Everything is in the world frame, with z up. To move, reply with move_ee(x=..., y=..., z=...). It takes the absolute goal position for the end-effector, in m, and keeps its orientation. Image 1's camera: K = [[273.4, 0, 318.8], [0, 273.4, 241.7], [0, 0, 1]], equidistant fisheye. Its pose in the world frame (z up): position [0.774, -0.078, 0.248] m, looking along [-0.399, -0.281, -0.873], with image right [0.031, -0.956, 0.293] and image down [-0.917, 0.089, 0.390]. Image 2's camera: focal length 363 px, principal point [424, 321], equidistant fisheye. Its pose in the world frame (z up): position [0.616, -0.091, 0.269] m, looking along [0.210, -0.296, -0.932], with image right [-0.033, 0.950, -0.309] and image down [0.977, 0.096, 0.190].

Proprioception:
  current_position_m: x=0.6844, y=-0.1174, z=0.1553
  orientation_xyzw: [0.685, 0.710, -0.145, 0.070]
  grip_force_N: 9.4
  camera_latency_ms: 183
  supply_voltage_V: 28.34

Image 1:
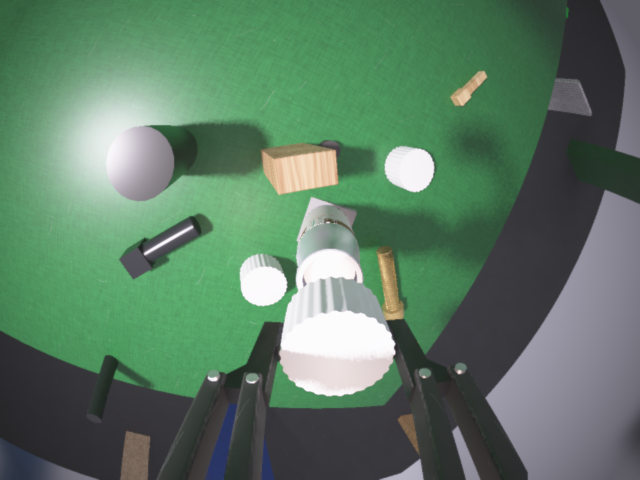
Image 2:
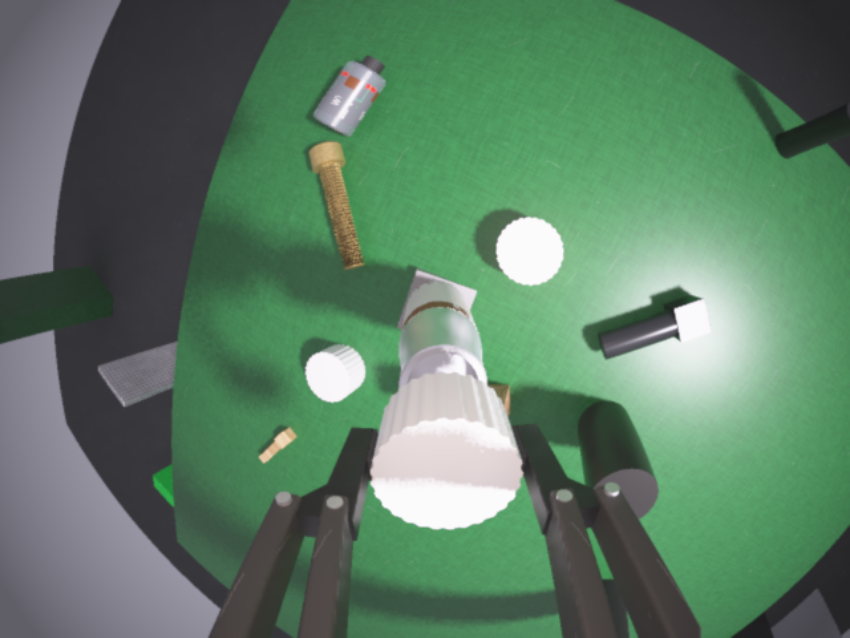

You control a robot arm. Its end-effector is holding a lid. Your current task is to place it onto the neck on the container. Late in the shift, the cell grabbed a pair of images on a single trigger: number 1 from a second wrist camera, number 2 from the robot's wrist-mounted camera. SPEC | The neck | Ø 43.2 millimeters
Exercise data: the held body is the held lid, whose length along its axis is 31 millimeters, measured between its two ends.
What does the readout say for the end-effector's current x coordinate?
0.6844
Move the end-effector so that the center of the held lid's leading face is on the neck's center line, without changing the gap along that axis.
move_ee(x=0.6870, y=-0.1164, z=0.1547)
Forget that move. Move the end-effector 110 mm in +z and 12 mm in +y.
move_ee(x=0.6844, y=-0.1054, z=0.2653)
